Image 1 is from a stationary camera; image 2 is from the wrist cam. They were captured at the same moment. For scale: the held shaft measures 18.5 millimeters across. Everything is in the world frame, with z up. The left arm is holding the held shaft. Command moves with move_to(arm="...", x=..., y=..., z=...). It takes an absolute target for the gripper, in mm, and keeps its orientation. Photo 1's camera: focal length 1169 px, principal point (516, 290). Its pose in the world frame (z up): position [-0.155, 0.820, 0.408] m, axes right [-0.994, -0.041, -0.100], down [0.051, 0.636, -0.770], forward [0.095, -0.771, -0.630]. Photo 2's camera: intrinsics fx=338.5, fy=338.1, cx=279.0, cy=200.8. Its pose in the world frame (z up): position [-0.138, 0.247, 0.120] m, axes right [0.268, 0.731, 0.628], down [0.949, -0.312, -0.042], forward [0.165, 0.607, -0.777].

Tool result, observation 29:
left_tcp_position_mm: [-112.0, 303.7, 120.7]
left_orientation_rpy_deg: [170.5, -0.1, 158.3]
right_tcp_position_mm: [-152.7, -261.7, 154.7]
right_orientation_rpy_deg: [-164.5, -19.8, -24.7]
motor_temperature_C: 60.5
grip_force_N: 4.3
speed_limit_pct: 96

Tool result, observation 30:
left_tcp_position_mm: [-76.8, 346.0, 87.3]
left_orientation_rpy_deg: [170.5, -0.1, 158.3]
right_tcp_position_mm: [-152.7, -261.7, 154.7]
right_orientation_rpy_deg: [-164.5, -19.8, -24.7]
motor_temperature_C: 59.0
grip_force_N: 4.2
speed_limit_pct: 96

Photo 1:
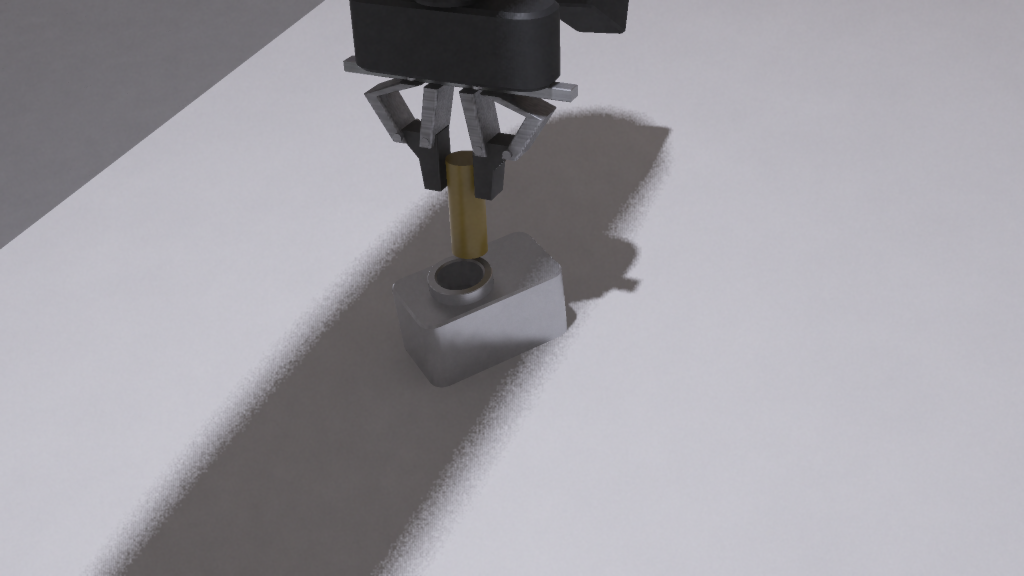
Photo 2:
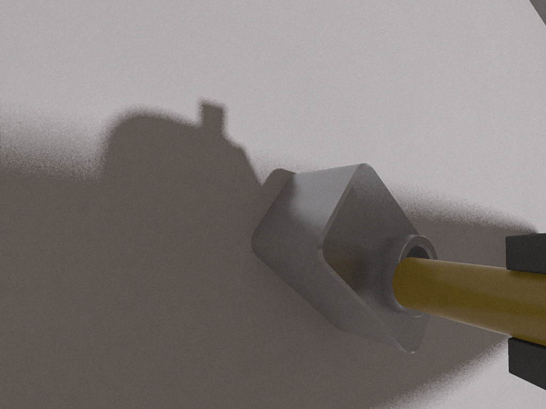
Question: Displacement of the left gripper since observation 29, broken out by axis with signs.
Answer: [35.2, 42.3, -33.4]
